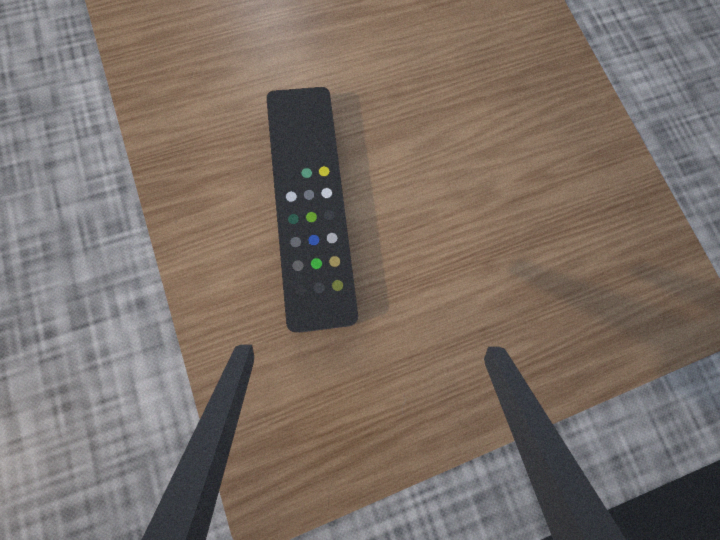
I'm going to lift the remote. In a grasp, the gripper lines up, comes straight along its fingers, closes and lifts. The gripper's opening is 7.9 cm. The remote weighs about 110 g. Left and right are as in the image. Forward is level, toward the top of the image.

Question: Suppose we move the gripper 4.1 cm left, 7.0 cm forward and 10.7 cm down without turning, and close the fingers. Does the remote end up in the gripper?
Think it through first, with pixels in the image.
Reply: Open fingertips: (237, 237) and (355, 240)
Their height above the table: 1.3 cm
Way in: clear.
The fingers overlap it by 1.1 cm from their tips.
Width at the pads: 4.5 cm
Once gripped, the pads press on it head-on.
Weight: about 110 g
Center of mass: (310, 205)
The pads can hold that.
Answer: Yes

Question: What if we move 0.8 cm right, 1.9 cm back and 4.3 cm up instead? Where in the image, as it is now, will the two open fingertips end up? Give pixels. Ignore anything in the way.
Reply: (235, 454) and (611, 451)

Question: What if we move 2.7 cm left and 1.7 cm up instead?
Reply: (140, 353) and (418, 355)

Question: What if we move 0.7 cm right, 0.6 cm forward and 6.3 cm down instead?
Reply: (298, 335) and (450, 336)

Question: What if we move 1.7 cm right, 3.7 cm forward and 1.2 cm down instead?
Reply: (310, 252) and (508, 256)
